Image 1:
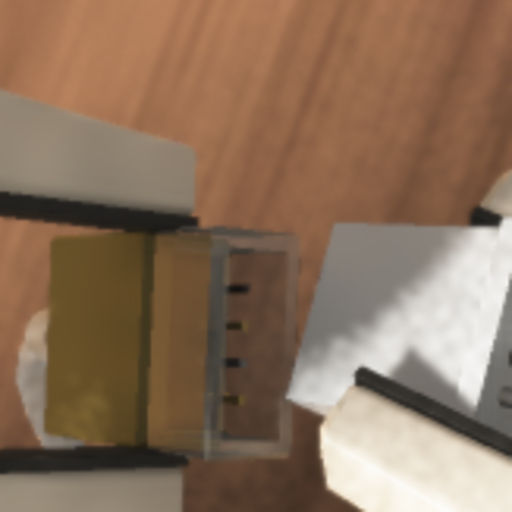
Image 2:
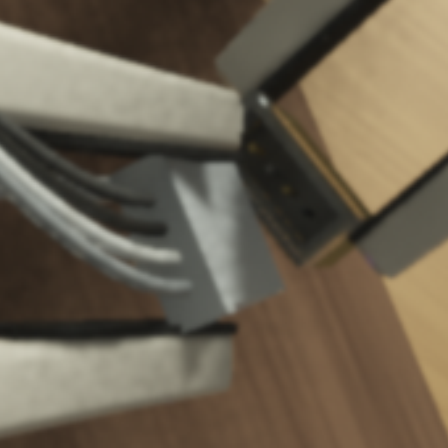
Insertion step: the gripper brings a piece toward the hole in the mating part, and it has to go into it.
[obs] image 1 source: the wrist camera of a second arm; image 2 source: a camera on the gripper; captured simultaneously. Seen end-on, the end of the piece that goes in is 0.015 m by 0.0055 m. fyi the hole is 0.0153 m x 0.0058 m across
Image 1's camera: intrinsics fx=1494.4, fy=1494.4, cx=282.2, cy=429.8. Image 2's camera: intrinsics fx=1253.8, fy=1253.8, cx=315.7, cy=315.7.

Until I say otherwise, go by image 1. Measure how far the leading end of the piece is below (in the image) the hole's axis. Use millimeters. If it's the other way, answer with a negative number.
-2.2
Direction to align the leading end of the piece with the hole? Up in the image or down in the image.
down
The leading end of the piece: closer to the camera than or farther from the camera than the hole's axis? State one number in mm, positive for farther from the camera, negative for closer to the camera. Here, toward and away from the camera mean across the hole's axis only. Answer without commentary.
7.0
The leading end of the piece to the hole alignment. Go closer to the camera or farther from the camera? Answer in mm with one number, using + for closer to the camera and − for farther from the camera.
7.0
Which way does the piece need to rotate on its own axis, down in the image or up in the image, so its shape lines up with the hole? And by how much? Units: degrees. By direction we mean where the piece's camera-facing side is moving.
down, 16.1°
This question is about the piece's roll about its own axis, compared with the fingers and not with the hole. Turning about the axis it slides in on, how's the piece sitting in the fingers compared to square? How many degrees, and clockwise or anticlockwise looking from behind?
24.8 degrees anticlockwise
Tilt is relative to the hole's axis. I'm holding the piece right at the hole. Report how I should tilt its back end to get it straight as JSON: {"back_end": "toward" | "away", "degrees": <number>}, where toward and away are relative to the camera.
{"back_end": "toward", "degrees": 9.4}
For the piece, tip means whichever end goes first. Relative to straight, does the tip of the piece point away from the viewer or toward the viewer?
toward
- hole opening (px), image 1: (255, 345)
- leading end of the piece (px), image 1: (328, 320)
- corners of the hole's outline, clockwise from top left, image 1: (230, 246), (288, 252), (279, 440), (221, 440)
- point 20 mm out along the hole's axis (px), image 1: (427, 353)
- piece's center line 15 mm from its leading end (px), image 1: (477, 334)
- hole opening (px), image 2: (275, 178)
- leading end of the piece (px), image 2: (238, 235)
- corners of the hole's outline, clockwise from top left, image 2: (211, 140), (251, 106), (339, 216), (298, 250)
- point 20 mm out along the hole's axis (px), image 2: (237, 163)
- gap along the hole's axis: 0.6 mm
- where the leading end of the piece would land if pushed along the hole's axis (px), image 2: (239, 235)
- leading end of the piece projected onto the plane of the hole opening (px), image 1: (324, 320)
